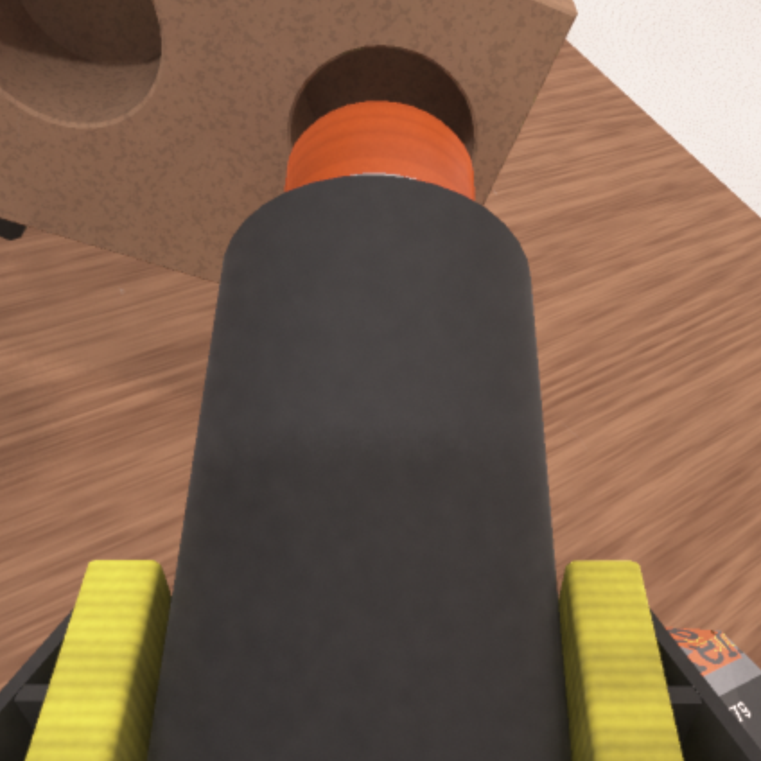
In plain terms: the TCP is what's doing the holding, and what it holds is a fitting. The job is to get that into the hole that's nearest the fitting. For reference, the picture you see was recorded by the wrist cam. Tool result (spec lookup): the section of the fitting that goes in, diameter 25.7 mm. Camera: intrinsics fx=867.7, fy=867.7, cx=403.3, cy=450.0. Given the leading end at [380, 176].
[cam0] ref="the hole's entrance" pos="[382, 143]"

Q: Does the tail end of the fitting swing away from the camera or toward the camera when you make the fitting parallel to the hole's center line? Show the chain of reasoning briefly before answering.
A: If it were straight, the fitting would be seen about 28° from end-on
It's seen about 42° from end-on
Its tail end leans 42 - 28 = 14° away from the camera, so its leading end points toward the camera
Answer: toward
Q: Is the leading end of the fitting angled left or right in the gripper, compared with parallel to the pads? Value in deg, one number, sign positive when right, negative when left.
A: 0
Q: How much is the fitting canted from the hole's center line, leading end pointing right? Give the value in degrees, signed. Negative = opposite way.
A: -1
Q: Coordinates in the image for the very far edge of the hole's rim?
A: [378, 224]
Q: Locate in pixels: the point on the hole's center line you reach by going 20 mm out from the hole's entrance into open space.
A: [378, 215]
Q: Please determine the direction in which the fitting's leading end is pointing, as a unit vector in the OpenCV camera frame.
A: [0.01, -0.86, 0.50]
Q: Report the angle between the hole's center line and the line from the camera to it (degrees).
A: 27°
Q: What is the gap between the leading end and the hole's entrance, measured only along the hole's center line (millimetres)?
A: 10.1 mm
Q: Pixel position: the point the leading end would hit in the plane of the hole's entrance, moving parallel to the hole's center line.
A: [382, 141]
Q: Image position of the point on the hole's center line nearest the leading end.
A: [380, 178]
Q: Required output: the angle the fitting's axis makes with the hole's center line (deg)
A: 14°
